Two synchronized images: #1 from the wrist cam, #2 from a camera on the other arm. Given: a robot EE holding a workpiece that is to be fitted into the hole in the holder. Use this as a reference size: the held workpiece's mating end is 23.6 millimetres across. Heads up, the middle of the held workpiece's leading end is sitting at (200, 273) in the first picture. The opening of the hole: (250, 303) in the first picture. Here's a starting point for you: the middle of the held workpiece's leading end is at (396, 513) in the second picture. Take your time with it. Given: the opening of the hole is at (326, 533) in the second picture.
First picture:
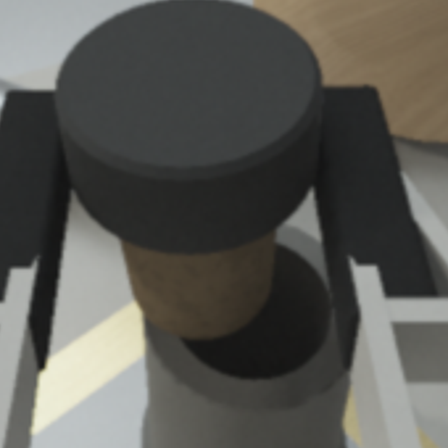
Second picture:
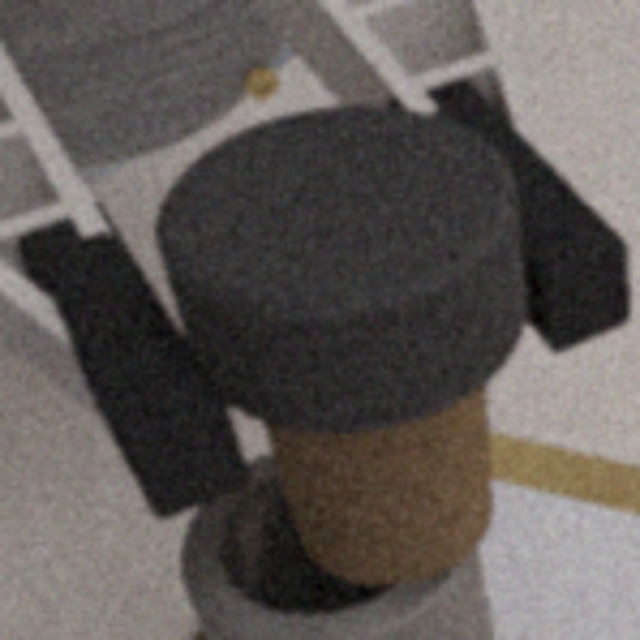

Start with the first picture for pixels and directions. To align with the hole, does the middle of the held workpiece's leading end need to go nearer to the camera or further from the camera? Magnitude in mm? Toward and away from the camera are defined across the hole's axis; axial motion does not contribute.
3 mm nearer
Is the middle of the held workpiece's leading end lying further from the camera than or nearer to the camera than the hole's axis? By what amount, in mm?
3 mm further
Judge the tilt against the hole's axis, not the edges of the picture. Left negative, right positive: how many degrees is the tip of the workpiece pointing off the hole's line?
2.0°
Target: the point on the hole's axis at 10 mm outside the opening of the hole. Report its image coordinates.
(252, 262)
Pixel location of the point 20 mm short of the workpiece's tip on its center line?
(194, 186)
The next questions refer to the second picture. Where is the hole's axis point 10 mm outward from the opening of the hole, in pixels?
(307, 470)
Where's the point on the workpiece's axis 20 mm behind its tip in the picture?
(370, 375)
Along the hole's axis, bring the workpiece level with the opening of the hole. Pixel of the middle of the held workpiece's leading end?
(400, 526)
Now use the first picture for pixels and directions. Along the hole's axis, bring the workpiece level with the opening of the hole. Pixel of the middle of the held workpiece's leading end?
(200, 282)
